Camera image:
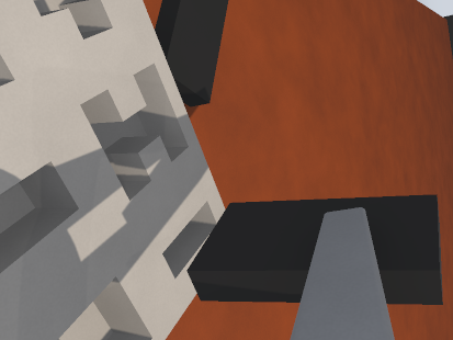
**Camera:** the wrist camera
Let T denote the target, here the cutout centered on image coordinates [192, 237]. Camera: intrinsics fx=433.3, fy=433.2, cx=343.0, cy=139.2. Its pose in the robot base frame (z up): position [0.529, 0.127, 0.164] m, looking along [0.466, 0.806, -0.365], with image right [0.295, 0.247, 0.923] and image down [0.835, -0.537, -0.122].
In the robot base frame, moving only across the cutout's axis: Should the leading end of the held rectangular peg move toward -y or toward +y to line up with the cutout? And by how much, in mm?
+y, 26.4 mm
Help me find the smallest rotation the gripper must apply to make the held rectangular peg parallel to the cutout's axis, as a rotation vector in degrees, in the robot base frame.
[6, -1, -1]
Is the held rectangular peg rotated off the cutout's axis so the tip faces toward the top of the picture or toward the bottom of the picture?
Down
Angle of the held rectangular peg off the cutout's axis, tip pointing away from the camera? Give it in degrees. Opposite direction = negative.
-5
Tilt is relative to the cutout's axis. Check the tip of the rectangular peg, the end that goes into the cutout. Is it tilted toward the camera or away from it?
Toward the camera
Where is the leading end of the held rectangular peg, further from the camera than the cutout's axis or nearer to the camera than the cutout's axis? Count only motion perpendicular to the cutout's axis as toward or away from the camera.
Nearer
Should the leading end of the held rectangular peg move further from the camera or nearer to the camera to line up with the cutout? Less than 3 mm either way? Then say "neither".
Further
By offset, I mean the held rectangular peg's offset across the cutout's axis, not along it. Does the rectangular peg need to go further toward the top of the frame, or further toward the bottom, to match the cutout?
Further toward the top
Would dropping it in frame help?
No
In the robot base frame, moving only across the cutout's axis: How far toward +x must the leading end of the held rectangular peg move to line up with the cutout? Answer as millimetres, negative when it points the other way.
22.9
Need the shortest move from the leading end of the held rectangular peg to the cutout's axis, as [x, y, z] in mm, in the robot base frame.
[22.9, 26.4, -2.2]
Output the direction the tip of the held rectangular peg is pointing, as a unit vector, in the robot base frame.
[-0.12, -0.10, -0.99]
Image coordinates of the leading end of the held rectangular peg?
(216, 248)
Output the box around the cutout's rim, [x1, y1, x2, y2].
[162, 200, 217, 279]
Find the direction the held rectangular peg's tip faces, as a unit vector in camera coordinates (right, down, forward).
[-0.97, 0.07, 0.23]
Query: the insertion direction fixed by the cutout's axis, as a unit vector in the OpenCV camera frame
[-0.95, 0.04, 0.32]
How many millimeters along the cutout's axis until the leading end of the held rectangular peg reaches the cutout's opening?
37.2 mm
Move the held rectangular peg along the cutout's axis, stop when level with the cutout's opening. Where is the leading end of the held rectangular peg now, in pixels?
(131, 243)
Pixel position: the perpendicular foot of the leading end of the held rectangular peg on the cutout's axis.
(265, 240)
